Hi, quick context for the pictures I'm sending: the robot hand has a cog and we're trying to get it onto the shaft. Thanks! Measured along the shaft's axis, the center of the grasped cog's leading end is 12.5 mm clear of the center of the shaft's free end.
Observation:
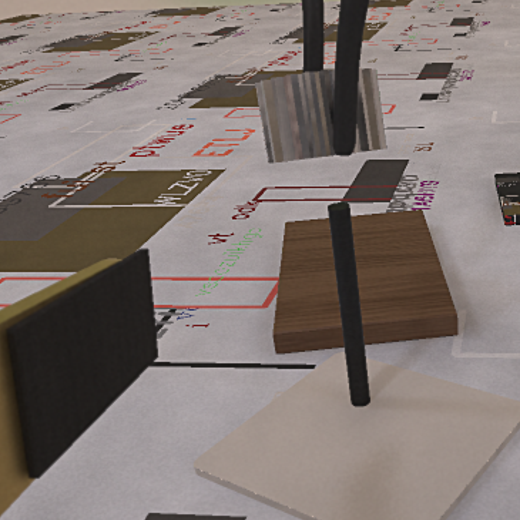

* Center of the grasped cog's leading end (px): [328, 156]
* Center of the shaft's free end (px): [338, 206]
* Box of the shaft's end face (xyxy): [327, 202, 349, 210]
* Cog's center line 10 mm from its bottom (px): [321, 110]
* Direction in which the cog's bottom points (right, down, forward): [0.12, 0.97, 0.22]
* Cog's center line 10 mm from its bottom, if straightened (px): [322, 111]
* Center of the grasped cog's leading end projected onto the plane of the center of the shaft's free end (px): [334, 208]
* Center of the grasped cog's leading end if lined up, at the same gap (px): [332, 153]
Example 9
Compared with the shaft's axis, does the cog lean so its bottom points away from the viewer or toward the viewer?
Toward
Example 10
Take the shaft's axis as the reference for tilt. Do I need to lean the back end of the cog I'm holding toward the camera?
Yes.
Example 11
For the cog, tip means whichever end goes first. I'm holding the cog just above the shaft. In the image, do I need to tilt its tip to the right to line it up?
No
